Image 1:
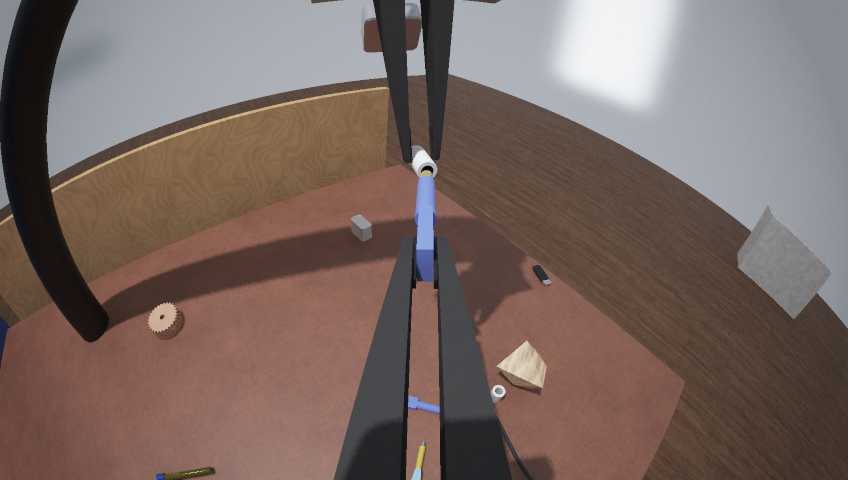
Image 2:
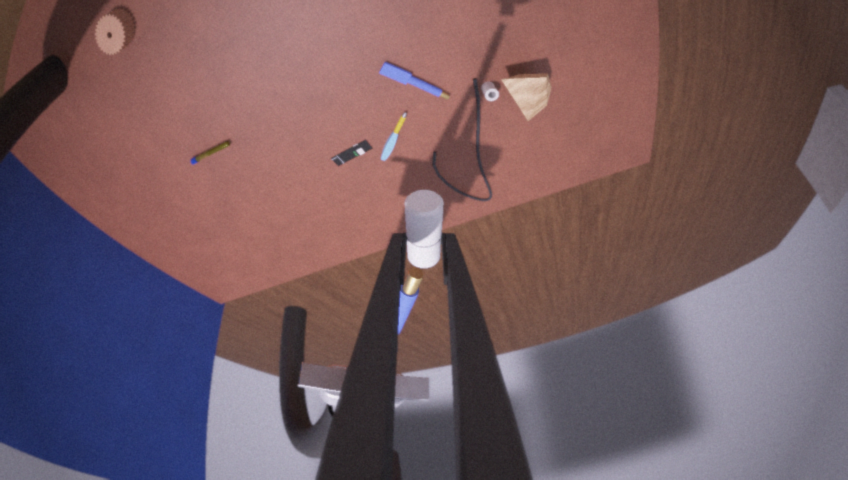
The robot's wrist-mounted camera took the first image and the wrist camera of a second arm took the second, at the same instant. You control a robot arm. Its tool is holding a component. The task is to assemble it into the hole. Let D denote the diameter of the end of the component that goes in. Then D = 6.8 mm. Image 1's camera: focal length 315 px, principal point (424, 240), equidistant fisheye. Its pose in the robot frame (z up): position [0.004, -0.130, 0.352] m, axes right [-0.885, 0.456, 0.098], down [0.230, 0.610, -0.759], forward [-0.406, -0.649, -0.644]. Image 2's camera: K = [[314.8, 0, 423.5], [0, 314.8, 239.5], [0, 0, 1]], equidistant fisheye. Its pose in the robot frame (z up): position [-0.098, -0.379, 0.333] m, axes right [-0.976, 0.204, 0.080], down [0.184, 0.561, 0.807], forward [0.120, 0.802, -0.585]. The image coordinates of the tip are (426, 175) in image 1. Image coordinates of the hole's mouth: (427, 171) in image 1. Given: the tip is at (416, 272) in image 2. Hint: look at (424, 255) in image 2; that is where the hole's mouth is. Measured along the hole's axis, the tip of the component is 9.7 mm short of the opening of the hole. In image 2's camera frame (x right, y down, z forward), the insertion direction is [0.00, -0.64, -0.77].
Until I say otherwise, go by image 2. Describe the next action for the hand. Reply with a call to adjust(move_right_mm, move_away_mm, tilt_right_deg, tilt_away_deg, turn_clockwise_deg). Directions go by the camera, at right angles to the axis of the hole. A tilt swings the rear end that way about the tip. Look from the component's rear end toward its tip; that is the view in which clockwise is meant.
adjust(3.3, 2.0, 16, 5, 0)
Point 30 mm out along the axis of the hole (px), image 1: (443, 195)
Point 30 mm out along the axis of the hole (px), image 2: (424, 292)
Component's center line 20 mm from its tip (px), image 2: (405, 298)
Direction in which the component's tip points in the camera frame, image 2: [0.28, -0.68, -0.67]
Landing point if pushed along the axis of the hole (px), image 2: (415, 259)
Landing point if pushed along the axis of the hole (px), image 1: (421, 168)

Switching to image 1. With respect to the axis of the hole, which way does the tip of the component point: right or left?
Right

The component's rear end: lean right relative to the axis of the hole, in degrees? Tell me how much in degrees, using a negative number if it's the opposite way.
-16

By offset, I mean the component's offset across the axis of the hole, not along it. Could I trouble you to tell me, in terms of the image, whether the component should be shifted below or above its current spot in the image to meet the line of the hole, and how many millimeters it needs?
Below, 2 mm

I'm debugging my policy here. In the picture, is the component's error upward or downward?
Upward
